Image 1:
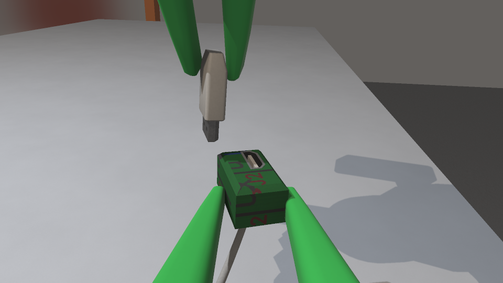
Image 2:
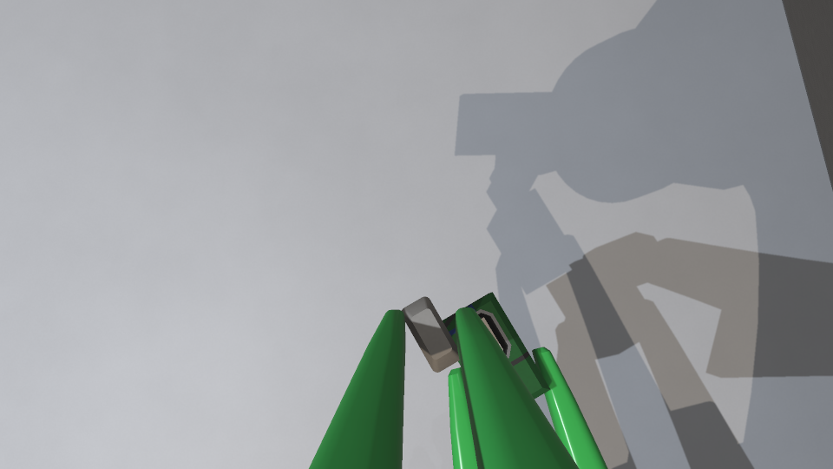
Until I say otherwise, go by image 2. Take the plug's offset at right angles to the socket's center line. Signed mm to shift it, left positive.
-18.5 mm
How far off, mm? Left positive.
18.5 mm
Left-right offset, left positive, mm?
18.5 mm
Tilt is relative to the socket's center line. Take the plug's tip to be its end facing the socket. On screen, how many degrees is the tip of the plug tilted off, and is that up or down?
2°, down
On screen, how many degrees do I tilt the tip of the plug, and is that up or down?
2°, up
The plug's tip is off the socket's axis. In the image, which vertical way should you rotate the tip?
Up
